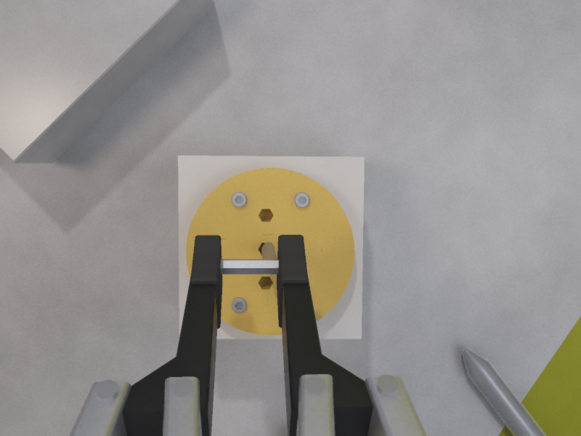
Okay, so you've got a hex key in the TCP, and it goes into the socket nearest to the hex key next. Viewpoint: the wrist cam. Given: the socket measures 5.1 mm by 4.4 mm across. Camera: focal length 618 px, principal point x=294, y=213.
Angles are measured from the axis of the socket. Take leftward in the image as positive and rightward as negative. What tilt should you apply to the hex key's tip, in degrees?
-2°
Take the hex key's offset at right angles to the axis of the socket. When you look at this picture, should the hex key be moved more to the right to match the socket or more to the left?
left
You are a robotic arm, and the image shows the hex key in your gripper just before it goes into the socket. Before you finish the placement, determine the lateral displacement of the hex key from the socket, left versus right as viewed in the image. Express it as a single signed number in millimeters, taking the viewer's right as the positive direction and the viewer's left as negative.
+0.8 mm
